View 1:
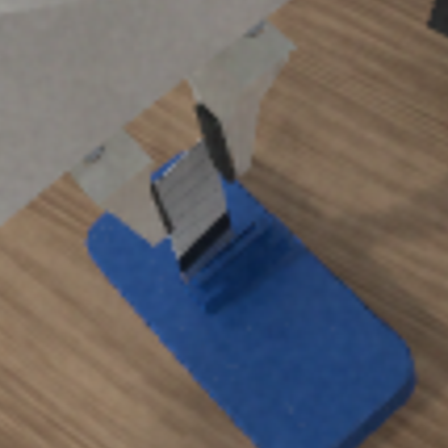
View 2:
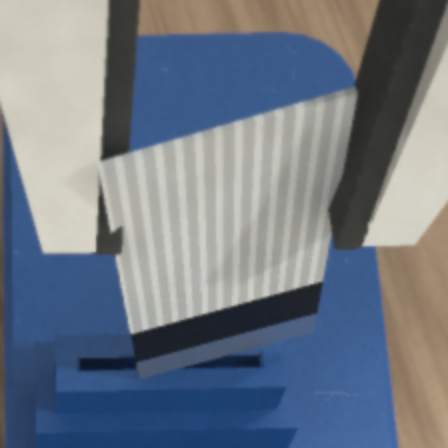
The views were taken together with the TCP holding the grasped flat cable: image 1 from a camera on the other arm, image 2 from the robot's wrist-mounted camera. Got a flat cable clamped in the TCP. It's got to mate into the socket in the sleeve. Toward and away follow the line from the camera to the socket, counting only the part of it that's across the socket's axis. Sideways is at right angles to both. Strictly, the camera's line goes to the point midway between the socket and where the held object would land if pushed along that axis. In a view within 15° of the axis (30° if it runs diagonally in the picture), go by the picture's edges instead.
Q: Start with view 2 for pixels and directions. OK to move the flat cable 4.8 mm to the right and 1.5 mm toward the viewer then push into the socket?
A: No. That move goes the wrong way. Swing the flat cable's top 7° to the right and 6° away from the viewer, pivoting on its tip. Twist it 11° clockwise, as seen from its top. Move the flat cable 4.8 mm to the left and 1.5 mm toward the viewer. Then guide it straight in.

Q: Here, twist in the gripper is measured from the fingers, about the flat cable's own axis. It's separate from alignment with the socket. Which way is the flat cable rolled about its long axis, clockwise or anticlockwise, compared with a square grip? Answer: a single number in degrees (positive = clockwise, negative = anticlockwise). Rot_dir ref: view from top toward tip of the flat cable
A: -12
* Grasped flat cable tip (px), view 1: (209, 258)
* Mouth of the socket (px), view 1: (227, 247)
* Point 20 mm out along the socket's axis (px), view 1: (207, 205)
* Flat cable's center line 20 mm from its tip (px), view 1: (194, 205)
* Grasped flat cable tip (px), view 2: (225, 351)
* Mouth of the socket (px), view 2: (169, 360)
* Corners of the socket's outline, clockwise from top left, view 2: (79, 356), (259, 352), (260, 365), (80, 368)
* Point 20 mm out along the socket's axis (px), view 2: (194, 242)
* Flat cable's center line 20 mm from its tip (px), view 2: (225, 248)
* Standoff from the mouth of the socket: 1.5 mm
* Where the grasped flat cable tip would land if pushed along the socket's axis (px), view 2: (222, 359)
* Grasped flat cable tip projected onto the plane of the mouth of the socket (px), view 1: (211, 261)

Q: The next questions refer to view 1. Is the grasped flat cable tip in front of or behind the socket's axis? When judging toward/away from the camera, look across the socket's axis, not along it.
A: In front

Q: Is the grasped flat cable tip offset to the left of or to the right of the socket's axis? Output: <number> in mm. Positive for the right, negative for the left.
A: -4.8
